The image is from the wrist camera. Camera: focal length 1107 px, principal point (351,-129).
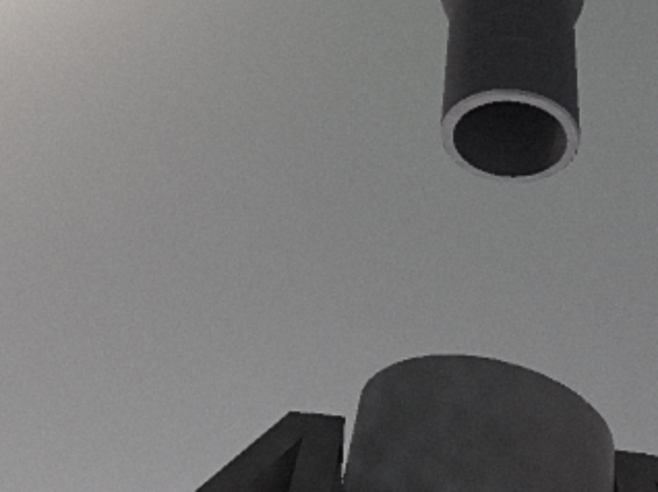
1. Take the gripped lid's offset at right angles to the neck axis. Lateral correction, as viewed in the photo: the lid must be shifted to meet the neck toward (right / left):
Right
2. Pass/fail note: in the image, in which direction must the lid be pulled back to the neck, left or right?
Right
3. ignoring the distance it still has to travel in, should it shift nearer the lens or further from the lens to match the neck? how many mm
further from the lens, 3.5 mm
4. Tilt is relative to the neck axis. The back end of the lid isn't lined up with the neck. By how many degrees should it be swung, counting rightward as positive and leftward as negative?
+5°
